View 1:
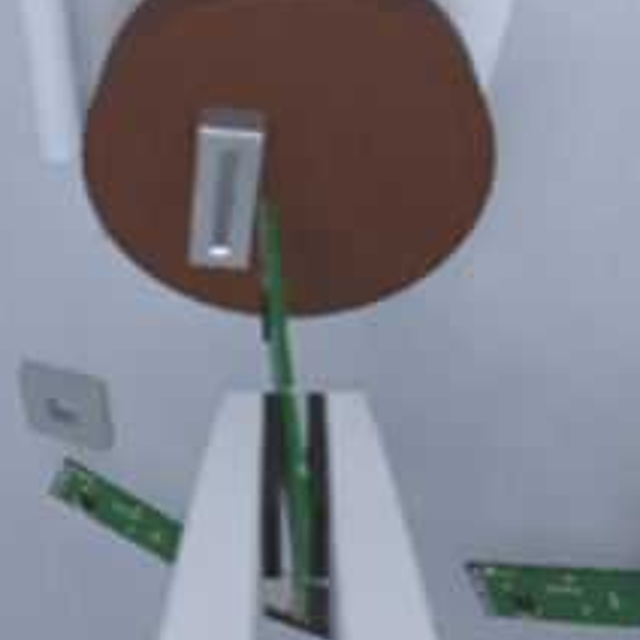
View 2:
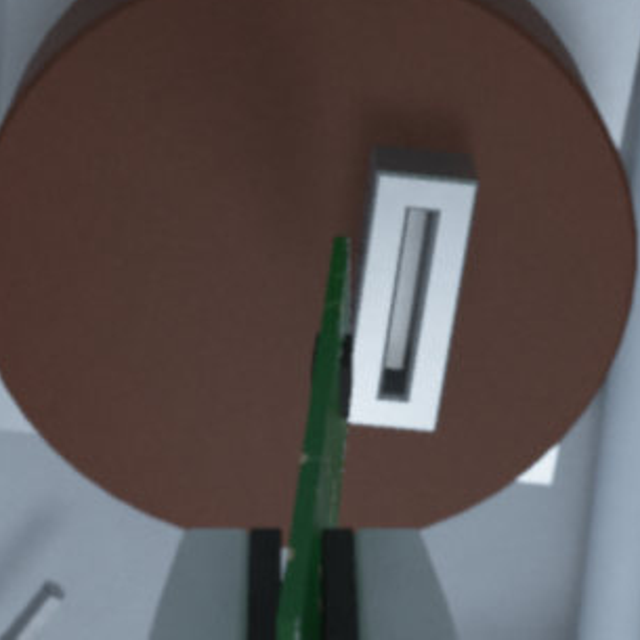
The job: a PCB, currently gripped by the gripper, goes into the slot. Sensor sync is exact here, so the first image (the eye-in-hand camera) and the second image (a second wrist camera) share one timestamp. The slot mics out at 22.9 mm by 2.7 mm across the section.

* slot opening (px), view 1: (224, 203)
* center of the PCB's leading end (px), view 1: (266, 245)
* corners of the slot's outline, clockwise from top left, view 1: (221, 151), (237, 152), (226, 251), (212, 250)
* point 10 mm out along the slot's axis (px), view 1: (221, 243)
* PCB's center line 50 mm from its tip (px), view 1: (298, 529)
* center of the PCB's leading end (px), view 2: (341, 331)
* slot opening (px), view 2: (407, 307)
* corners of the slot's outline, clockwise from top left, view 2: (410, 211), (435, 213), (405, 398), (381, 396)
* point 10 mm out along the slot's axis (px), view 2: (415, 357)
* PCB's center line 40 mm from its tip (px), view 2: (308, 596)
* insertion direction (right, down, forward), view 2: [0.01, -0.33, 0.94]
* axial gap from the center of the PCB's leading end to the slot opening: 8.4 mm
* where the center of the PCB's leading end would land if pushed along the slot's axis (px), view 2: (338, 290)
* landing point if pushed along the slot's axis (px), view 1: (267, 212)
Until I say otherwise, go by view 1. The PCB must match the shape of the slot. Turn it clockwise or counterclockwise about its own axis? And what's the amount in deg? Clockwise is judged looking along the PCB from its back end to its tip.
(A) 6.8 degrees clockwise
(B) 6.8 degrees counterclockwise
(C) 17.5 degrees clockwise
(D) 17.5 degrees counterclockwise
A
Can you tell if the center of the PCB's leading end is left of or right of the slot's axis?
right
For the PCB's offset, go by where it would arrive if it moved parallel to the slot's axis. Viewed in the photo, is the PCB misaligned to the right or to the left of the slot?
Right
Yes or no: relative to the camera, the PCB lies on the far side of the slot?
Yes
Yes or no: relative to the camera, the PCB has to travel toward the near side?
Yes
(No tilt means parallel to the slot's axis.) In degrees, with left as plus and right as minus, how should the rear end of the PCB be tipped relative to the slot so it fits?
+5.6°
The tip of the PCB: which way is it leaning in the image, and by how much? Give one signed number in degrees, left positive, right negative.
5.6°
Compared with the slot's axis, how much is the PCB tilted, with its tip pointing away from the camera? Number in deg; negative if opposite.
-0.5
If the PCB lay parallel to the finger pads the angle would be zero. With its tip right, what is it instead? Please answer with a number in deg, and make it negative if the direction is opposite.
-5.5
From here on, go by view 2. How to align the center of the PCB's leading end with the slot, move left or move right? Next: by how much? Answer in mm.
right, 7.2 mm
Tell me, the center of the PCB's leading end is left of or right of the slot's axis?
left
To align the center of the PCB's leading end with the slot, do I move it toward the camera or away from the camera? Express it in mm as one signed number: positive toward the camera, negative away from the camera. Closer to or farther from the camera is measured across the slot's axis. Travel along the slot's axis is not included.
-2.9
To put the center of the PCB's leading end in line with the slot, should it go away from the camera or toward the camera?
away
